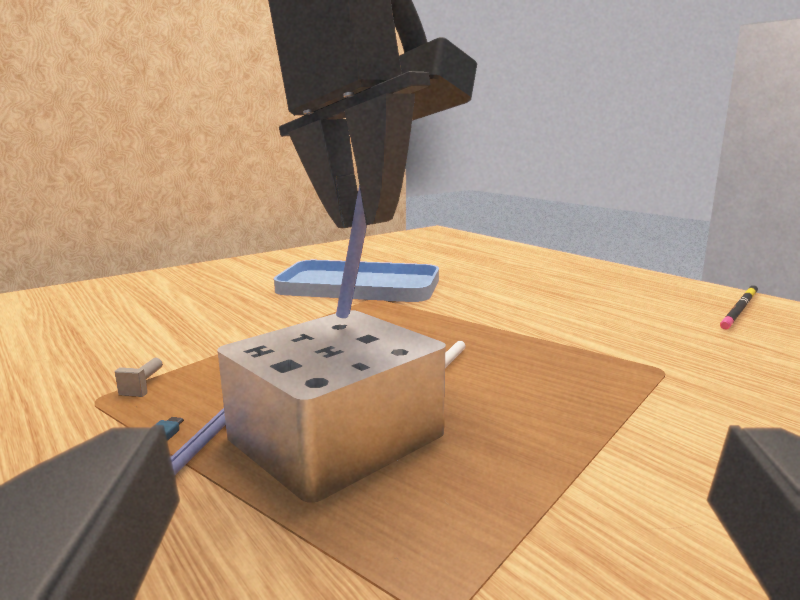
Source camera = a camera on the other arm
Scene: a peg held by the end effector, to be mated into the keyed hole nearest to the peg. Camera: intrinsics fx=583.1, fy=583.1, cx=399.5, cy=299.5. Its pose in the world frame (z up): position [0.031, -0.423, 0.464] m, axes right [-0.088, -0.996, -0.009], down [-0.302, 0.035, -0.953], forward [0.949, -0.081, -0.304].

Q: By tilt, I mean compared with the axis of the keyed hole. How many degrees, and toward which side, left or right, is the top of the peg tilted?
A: 10.9 degrees, right

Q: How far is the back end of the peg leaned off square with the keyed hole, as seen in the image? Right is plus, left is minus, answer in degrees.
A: 10.9°

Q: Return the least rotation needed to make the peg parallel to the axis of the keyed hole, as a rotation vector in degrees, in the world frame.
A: [-11, 13, 0]

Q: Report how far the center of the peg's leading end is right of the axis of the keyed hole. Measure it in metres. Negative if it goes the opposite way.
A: 0.0022

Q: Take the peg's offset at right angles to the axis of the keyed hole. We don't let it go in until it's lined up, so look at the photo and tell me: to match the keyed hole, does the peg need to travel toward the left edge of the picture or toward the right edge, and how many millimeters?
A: Toward the left edge, 2.2 mm

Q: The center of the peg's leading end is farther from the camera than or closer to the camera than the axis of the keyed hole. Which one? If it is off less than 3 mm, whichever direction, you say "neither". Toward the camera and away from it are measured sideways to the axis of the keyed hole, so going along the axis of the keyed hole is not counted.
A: neither

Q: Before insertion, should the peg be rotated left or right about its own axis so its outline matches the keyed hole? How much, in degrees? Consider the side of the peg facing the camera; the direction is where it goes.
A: Unclear from this view: probably between 13.0° left and 19.0° right. A closer look or another angle would help.

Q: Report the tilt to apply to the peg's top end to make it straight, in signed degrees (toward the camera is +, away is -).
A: -13.8°

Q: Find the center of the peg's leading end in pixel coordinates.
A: (342, 314)

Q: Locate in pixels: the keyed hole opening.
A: (338, 327)

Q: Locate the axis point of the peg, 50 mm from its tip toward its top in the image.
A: (357, 234)

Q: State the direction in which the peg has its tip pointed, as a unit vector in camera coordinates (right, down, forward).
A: [-0.21, 0.85, 0.49]

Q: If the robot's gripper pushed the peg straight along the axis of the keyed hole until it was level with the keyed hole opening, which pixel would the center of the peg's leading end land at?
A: (342, 326)
